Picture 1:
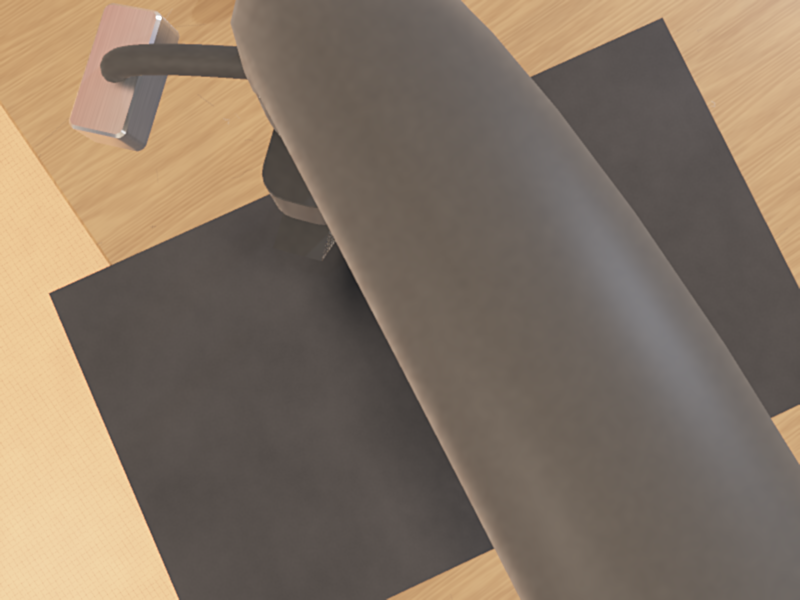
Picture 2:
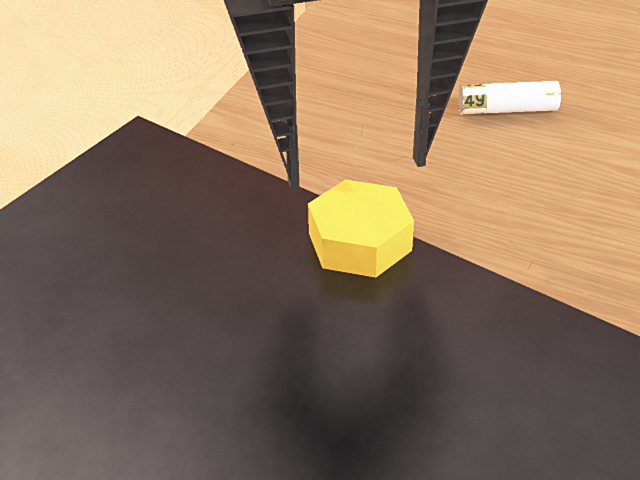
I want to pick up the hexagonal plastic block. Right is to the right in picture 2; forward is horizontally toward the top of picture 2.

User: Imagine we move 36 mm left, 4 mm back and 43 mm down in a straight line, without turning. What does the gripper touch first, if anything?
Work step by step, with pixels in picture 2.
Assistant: Path of the gripper's tip: (357, 173) to (298, 233)
Height above the table: 54 mm to 11 mm
After 40 mm, a finger hits the hexagonal plastic block at (374, 209).
Answer: The hexagonal plastic block
